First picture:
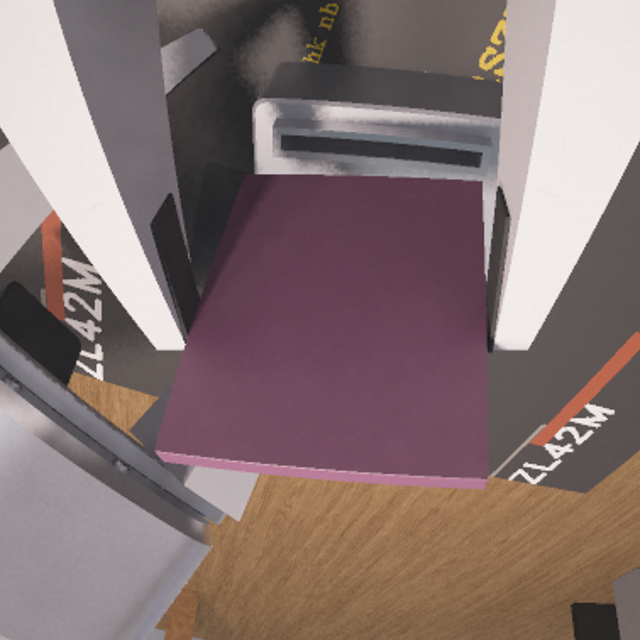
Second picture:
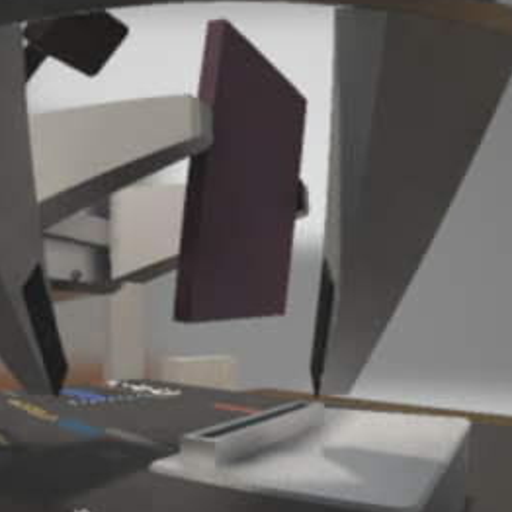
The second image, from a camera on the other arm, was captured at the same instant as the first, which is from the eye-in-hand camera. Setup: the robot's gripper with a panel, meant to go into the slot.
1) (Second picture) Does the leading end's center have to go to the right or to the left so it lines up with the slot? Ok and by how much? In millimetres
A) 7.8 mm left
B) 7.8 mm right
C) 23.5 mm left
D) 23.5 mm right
B
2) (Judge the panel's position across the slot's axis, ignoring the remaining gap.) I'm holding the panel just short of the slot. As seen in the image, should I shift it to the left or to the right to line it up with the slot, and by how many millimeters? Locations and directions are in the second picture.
To the right, 7.8 mm
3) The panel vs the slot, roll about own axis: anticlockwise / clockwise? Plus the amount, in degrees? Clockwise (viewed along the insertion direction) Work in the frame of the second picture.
5.8 deg anticlockwise
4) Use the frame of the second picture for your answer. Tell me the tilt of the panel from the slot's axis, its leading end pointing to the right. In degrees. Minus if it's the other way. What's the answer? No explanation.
-6.7
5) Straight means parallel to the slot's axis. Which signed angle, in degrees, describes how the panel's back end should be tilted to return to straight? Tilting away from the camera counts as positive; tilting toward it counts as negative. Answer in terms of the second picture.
+6.5°
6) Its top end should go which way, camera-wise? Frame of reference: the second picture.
Away from the camera.
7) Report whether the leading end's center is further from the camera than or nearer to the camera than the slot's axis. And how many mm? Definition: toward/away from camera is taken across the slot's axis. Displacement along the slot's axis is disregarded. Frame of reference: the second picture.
0.5 mm nearer
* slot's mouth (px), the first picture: (381, 150)
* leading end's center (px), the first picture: (361, 182)
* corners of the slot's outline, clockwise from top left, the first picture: (280, 135), (482, 153), (479, 168), (281, 150)
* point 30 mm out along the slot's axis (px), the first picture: (376, 201)
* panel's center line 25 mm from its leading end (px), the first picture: (349, 250)
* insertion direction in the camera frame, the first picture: [0.01, -0.71, 0.70]
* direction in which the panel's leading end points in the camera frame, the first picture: [0.06, -0.81, 0.59]
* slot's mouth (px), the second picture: (264, 417)
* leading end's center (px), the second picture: (238, 317)
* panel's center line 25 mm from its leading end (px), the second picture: (247, 235)
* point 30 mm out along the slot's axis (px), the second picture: (264, 320)
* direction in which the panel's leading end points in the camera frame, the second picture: [-0.11, 0.97, 0.20]
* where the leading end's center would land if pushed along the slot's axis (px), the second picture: (239, 417)
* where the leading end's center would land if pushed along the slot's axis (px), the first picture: (368, 131)
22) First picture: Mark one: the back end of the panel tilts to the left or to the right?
left
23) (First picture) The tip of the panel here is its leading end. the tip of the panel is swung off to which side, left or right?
right
